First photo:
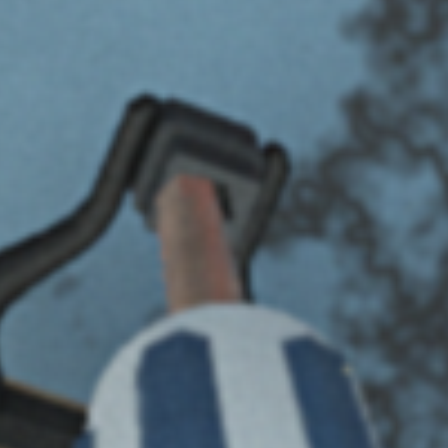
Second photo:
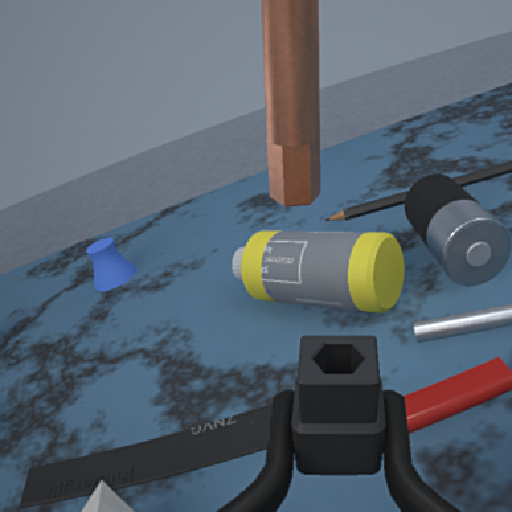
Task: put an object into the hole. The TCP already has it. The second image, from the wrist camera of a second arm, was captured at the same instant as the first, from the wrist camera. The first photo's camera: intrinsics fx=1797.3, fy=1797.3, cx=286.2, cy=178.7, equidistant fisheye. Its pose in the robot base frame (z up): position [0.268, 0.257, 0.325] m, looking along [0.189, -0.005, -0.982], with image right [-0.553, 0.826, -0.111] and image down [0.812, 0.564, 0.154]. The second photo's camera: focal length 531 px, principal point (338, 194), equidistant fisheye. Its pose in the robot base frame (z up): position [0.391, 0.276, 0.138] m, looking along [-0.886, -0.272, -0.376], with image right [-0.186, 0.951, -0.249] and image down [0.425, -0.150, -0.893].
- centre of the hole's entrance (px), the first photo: (203, 207)
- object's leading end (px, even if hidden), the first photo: (188, 201)
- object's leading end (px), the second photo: (295, 197)
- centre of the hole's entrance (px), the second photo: (338, 357)
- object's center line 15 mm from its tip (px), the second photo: (292, 104)
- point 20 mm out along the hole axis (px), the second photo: (338, 259)
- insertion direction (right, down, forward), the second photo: [0.00, 0.90, 0.43]
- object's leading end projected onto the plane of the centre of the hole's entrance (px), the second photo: (301, 329)
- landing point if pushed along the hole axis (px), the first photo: (178, 143)

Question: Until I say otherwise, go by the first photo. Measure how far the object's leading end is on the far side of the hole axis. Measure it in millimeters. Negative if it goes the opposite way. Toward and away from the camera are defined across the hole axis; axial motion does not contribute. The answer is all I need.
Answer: -10

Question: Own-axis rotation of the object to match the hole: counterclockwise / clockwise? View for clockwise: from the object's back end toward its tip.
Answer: clockwise

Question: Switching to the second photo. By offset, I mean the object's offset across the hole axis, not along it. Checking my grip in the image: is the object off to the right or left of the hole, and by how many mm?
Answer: Left, 6 mm

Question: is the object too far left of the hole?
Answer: yes
